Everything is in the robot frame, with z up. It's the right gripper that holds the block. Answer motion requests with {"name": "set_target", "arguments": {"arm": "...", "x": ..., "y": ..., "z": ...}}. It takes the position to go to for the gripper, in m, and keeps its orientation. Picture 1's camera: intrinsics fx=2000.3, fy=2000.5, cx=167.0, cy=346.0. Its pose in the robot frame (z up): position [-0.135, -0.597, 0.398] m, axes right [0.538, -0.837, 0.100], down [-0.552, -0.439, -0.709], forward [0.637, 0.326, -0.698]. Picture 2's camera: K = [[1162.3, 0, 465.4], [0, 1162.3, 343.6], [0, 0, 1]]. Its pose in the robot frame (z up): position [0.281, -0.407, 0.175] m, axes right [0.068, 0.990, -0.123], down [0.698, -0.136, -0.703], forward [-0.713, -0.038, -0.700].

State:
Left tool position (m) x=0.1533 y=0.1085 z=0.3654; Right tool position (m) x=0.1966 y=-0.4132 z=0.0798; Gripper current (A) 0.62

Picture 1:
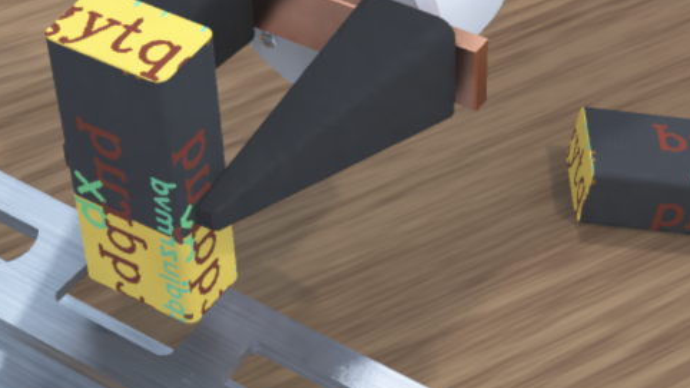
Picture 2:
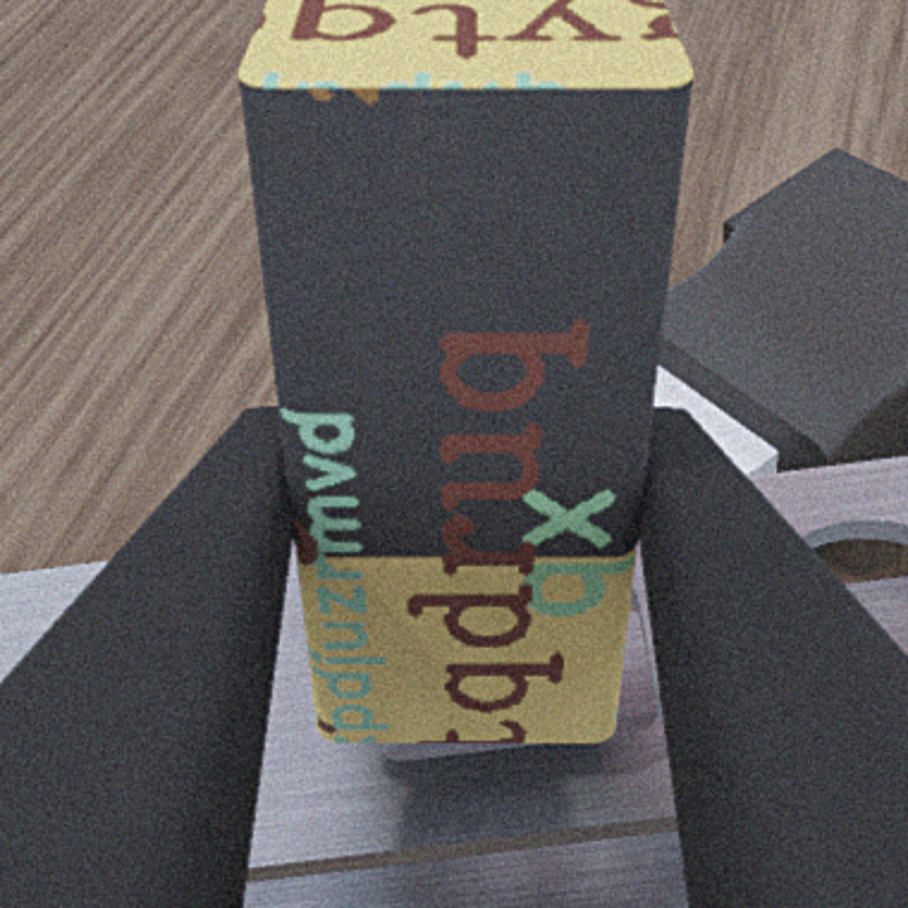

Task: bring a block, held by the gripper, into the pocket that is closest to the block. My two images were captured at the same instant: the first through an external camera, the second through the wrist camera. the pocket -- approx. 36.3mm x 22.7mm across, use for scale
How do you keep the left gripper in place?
{"name": "set_target", "arguments": {"arm": "left", "x": 0.1533, "y": 0.1085, "z": 0.3654}}
